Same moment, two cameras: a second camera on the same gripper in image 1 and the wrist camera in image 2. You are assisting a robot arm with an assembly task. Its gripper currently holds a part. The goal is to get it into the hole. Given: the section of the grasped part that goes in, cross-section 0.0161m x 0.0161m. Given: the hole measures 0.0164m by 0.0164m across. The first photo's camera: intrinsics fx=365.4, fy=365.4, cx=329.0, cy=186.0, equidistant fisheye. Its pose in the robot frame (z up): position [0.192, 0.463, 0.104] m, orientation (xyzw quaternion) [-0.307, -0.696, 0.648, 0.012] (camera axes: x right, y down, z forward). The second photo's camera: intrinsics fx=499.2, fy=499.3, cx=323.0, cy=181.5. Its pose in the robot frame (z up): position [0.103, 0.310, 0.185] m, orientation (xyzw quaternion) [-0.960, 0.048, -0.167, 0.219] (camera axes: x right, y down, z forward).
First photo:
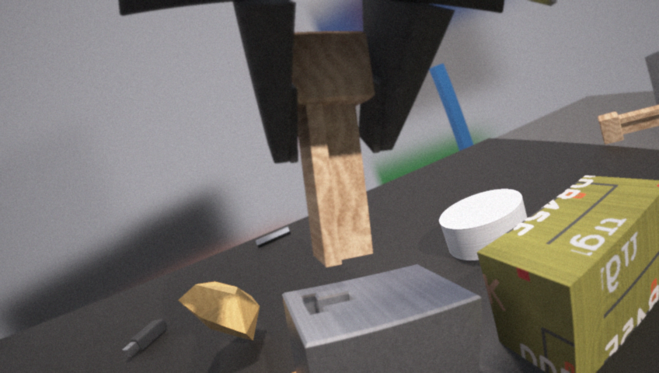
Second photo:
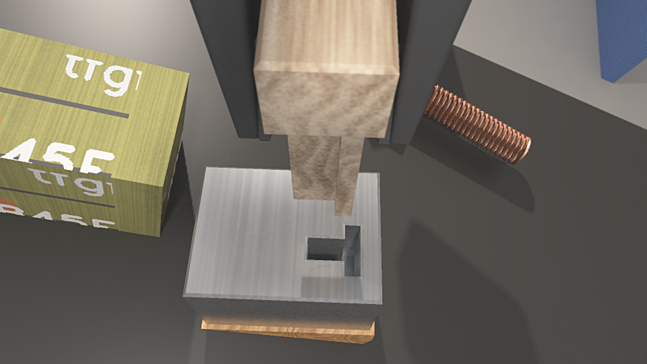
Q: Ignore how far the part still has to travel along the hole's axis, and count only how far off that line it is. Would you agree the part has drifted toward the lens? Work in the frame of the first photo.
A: Yes

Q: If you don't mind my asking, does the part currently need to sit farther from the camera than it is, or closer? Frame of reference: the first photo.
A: farther

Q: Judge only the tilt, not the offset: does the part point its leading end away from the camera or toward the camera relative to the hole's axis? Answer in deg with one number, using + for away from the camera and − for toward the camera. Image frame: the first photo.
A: -1

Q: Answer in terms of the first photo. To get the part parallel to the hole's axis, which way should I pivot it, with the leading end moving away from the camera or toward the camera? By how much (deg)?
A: Away, 1 deg

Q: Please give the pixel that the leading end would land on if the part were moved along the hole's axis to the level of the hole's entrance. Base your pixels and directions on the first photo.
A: [350, 308]

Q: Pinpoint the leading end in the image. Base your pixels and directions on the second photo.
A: [322, 189]

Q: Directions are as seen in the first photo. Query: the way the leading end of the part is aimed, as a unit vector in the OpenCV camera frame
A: [0.12, 0.99, 0.07]

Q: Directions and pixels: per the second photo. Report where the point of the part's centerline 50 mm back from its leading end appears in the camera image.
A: [326, 76]

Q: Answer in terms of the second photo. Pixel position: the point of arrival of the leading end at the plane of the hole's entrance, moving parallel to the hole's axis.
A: [321, 215]

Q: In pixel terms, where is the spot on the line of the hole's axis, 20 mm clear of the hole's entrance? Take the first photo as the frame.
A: [322, 244]

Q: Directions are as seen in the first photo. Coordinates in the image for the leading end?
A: [344, 256]

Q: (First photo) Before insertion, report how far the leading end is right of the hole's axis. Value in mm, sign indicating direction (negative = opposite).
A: +6.6

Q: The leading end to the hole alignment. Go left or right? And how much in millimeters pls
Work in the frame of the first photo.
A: Left, 6.6 mm

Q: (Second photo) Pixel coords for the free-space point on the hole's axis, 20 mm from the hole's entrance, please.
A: [336, 222]

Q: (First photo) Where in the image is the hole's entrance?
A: [329, 299]

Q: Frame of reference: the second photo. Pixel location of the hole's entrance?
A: [333, 248]

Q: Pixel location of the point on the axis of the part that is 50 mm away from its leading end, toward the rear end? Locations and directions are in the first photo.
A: [324, 93]
